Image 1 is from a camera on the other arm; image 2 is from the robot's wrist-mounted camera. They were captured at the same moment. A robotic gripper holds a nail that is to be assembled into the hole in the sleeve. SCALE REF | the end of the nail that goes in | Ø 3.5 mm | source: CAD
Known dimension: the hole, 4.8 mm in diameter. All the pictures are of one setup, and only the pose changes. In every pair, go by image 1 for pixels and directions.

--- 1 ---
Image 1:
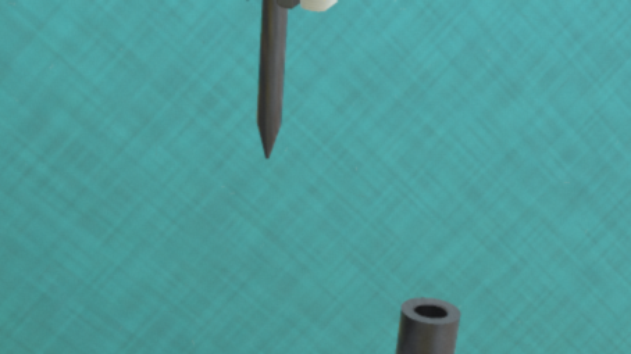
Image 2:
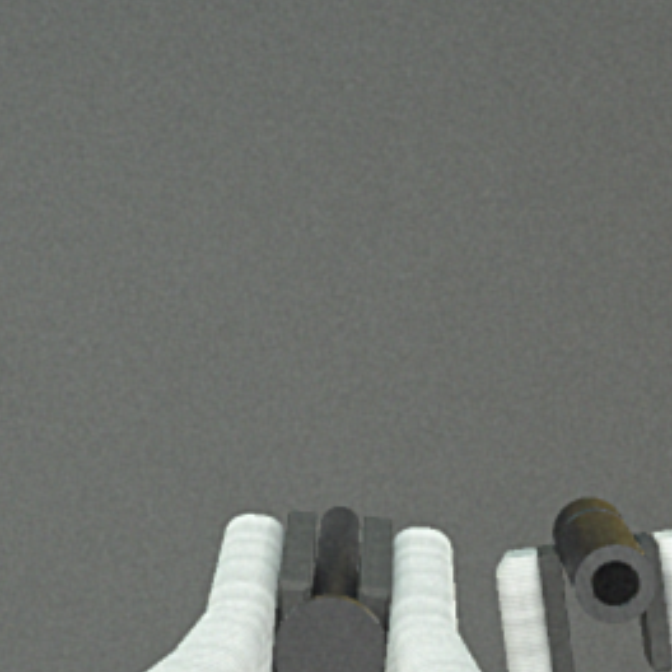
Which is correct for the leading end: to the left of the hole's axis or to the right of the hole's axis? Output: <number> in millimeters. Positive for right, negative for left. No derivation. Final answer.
-25.0
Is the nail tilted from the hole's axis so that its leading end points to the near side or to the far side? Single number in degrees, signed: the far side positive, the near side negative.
0
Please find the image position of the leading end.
(267, 158)
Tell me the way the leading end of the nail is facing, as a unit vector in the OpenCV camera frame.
[-0.16, 0.88, 0.45]

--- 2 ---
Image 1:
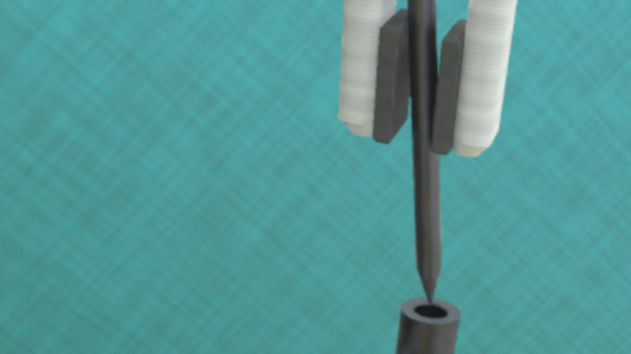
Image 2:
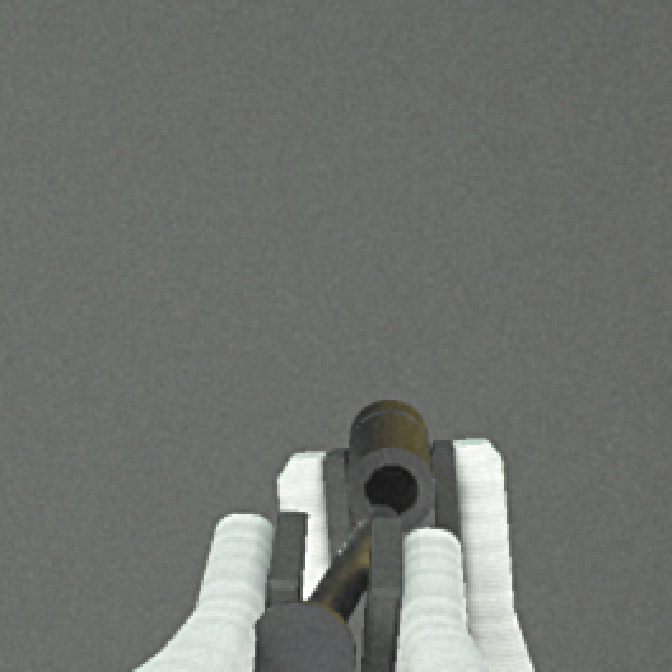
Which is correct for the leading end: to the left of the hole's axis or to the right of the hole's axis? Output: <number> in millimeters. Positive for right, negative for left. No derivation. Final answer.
-0.3
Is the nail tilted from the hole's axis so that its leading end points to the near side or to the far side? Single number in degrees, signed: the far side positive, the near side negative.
-2
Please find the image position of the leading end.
(429, 302)
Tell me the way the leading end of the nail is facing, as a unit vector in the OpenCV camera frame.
[0.00, 0.90, 0.43]

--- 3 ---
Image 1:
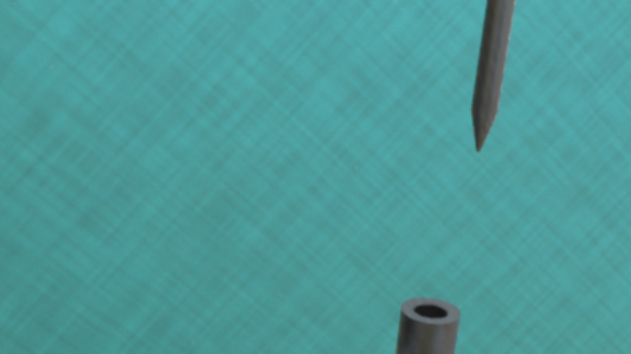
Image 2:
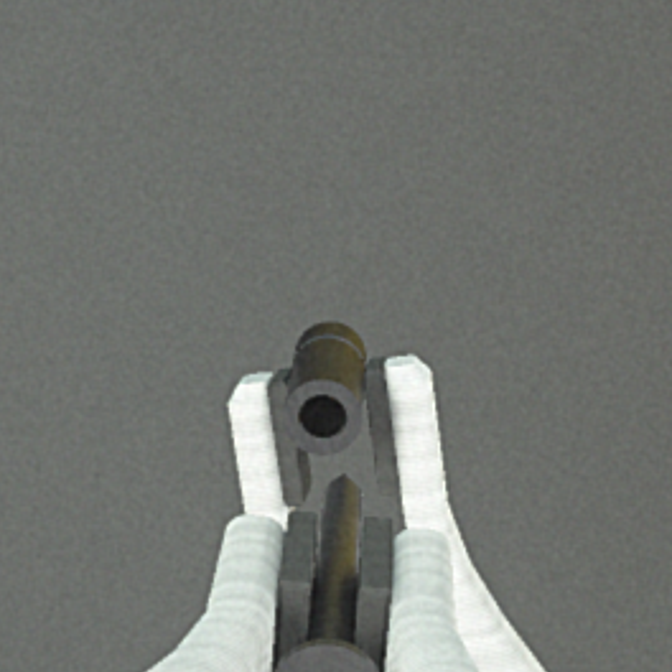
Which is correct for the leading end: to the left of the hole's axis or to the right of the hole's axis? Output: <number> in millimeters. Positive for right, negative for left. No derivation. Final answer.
3.2
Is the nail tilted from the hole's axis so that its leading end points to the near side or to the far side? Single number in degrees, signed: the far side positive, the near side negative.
0
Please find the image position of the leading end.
(478, 151)
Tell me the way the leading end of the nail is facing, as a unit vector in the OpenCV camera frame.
[-0.16, 0.88, 0.45]

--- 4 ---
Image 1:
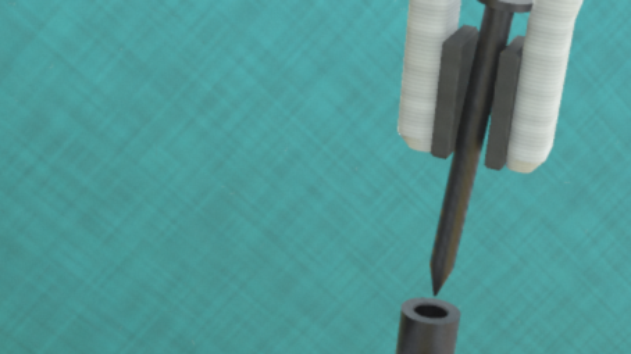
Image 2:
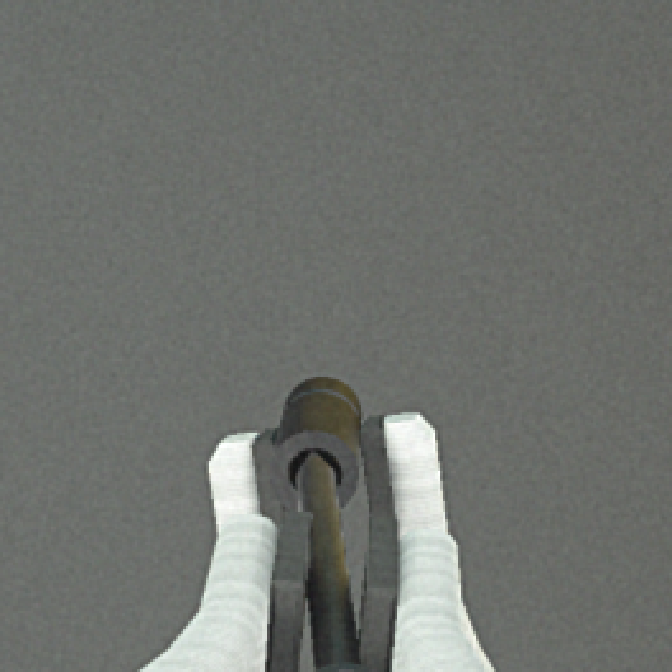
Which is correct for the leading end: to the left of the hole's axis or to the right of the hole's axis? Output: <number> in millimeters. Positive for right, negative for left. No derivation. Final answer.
0.2
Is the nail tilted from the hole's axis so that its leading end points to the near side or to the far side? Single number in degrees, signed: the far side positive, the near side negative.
11
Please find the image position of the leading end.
(434, 295)
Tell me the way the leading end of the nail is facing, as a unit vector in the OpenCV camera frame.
[-0.22, 0.77, 0.60]
